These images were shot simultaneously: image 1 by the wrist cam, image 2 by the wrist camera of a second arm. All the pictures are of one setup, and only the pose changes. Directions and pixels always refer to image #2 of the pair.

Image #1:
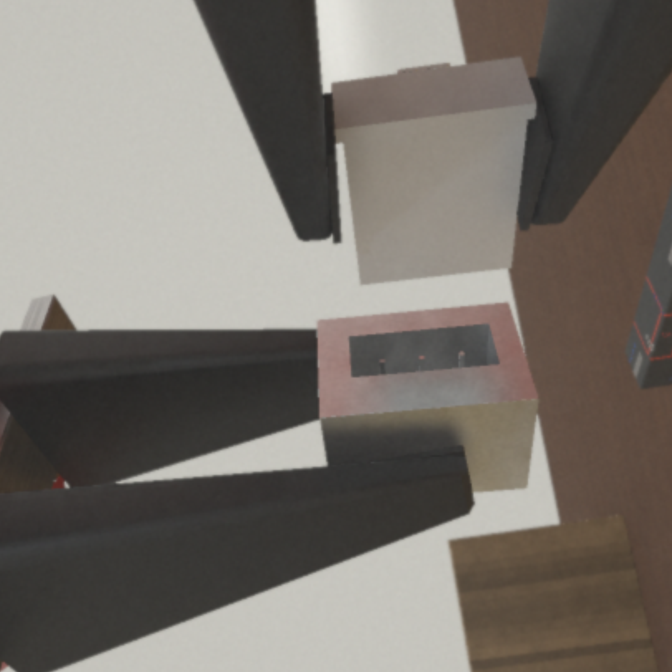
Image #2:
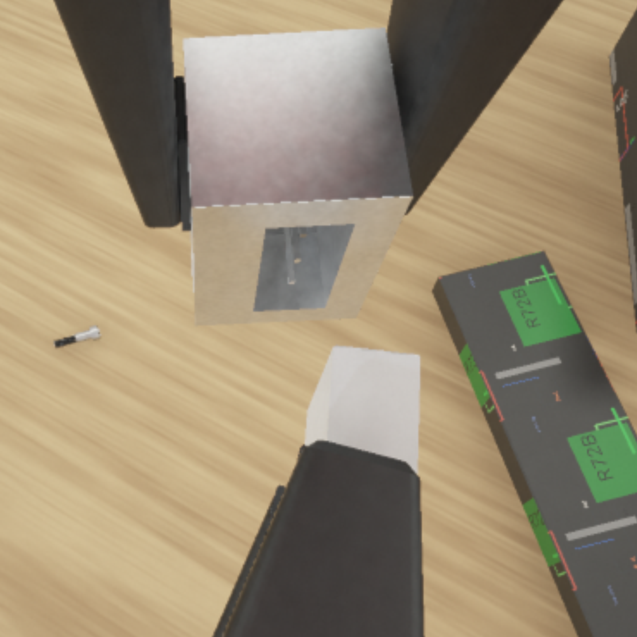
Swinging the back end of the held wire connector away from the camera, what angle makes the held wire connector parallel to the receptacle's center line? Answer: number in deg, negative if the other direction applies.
3
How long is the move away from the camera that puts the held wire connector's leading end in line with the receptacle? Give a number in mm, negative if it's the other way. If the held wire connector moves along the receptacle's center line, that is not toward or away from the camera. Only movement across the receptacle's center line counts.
-3
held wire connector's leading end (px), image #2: (357, 384)
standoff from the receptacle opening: 13 mm

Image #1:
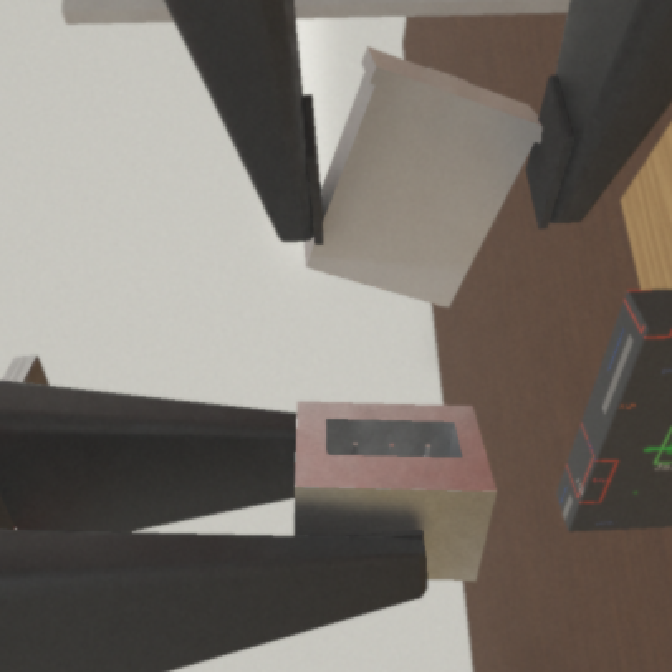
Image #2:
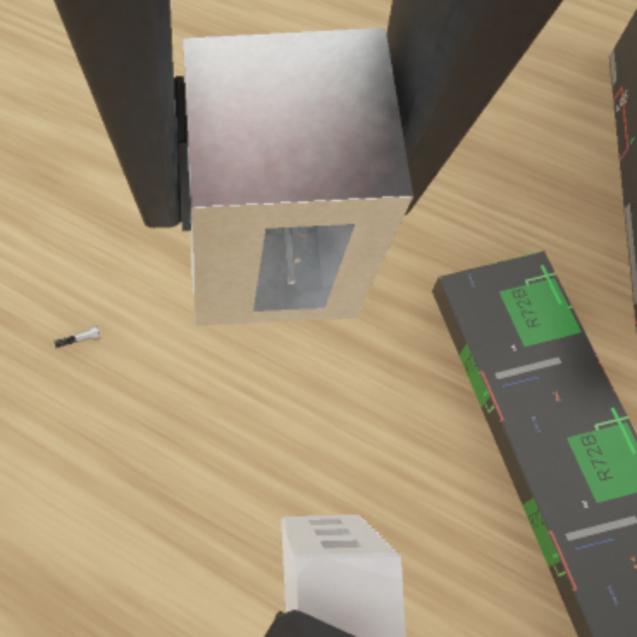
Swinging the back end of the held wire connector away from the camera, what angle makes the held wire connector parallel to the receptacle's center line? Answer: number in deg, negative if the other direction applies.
-17
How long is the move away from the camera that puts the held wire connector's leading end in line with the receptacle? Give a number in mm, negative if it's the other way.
5
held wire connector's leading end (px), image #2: (332, 532)
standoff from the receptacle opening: 30 mm

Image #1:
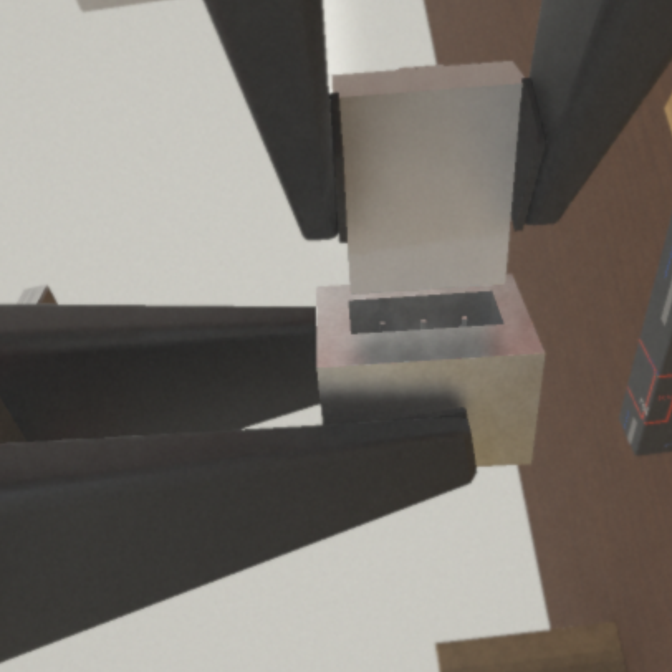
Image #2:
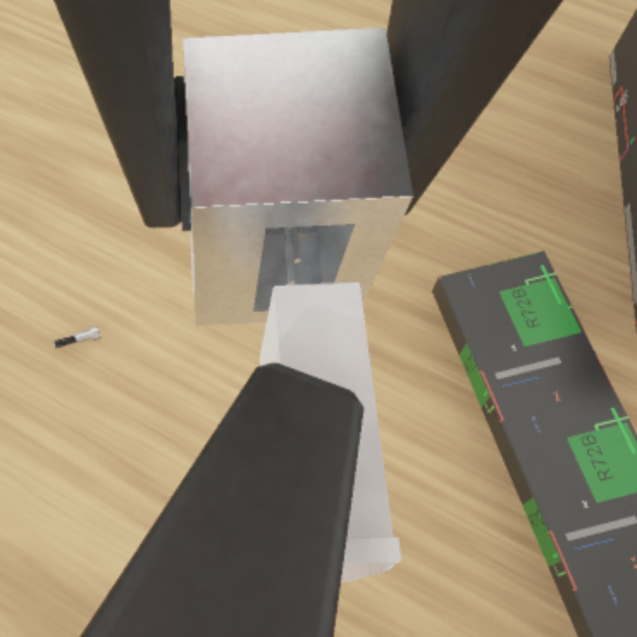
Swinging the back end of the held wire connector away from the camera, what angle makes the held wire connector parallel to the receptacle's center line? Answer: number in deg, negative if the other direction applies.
0
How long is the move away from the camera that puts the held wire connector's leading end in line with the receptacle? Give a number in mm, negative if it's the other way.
0
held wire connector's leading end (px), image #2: (303, 322)
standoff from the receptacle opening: 6 mm

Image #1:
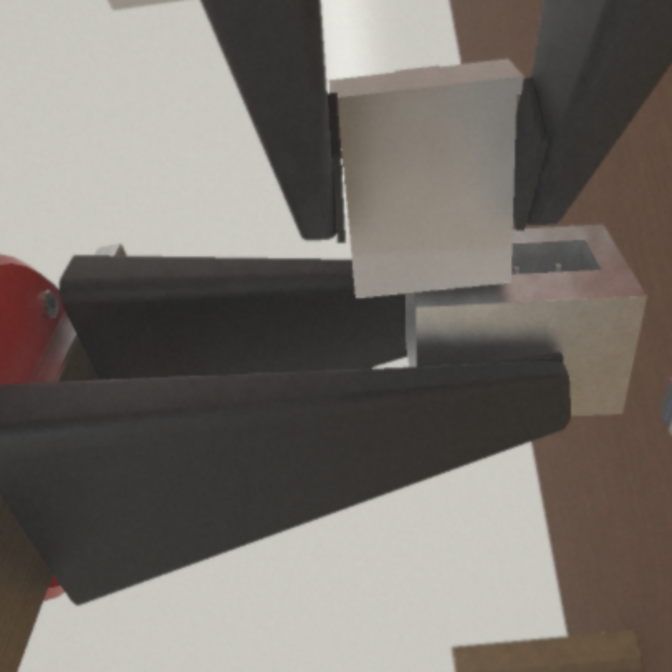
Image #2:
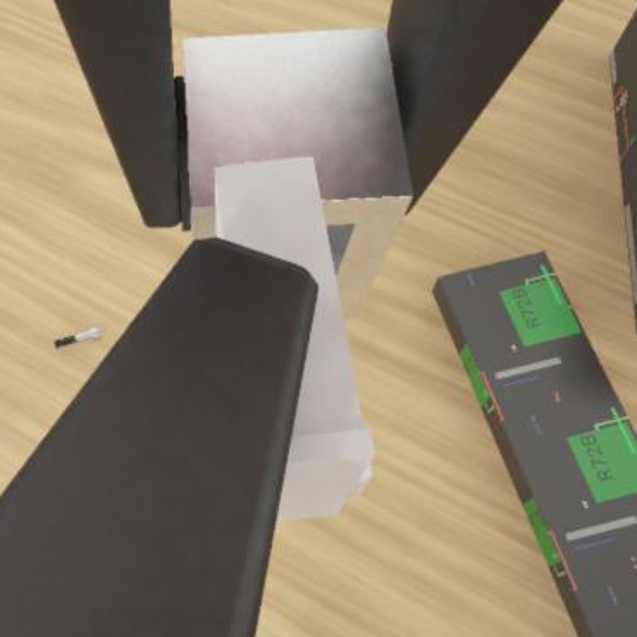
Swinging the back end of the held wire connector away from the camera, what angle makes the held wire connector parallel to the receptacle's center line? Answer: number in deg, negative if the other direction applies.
2
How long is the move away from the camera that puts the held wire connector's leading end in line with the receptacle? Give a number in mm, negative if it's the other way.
14
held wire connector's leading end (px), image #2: (259, 223)
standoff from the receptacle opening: 1 mm
